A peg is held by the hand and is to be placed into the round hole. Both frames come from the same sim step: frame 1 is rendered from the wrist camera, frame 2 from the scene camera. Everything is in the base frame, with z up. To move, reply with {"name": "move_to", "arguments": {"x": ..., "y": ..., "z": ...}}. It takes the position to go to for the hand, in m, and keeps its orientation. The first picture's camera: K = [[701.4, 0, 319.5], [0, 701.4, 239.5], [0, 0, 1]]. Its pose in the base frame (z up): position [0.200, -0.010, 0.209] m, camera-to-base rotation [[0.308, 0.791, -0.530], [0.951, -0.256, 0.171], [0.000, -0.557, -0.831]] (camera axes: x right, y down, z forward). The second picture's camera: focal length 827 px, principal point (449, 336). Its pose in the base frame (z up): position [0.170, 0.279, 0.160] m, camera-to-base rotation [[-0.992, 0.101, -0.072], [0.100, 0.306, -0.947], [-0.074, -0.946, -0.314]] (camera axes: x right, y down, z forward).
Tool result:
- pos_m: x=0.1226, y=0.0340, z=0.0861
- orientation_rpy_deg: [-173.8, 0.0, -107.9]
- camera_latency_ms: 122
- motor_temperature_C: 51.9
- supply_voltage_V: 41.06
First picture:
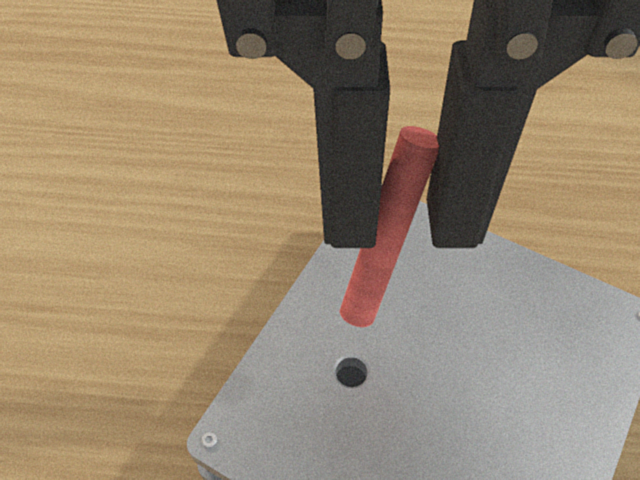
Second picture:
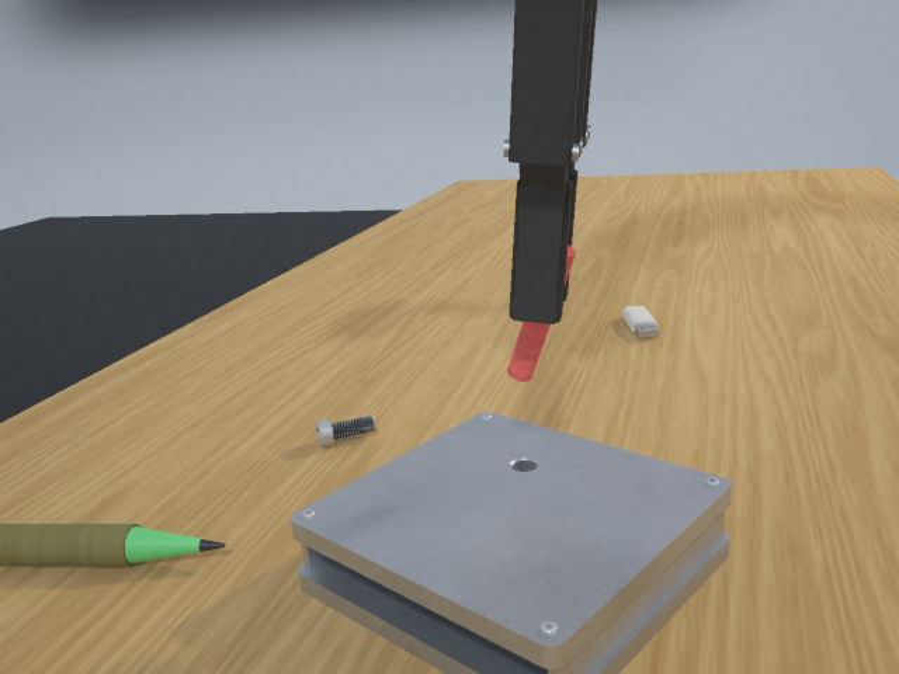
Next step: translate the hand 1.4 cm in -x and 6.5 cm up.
{"name": "move_to", "arguments": {"x": 0.1086, "y": 0.0340, "z": 0.1511}}
